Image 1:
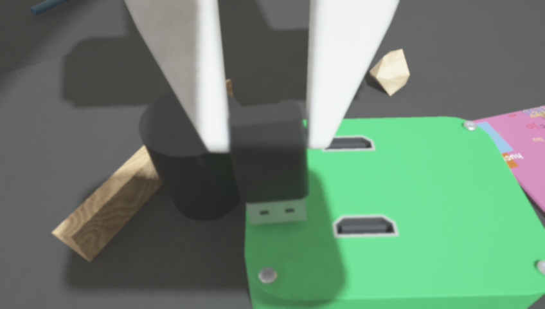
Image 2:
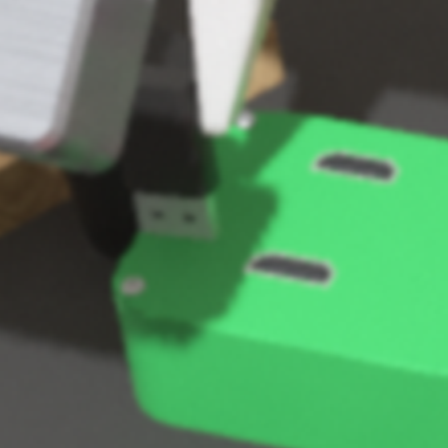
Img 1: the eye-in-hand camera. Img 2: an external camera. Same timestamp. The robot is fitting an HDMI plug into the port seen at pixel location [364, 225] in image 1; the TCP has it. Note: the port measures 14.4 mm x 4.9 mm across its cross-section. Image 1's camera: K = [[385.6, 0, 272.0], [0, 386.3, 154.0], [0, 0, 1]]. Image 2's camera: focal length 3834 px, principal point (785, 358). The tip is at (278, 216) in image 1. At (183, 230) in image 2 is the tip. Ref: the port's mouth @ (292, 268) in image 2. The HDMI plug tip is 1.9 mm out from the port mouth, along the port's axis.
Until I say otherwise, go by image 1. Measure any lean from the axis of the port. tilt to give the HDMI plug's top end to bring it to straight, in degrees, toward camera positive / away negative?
+5°

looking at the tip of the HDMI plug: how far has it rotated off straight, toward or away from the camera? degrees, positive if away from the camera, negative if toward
-5°

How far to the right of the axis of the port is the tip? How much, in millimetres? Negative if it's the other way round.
-21.7

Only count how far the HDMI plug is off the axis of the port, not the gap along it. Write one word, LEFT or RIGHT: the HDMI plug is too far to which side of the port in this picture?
LEFT

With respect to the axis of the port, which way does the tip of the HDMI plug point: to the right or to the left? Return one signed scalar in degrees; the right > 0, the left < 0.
6

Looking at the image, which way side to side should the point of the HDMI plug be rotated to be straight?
Left
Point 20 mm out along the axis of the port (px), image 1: (379, 174)
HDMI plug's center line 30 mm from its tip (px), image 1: (264, 119)
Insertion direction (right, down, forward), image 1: [0.02, 0.68, 0.73]
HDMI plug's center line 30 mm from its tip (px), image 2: (154, 83)
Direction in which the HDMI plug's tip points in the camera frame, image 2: [0.08, 0.82, 0.56]
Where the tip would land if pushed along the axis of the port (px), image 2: (184, 238)
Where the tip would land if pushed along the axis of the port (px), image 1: (278, 220)
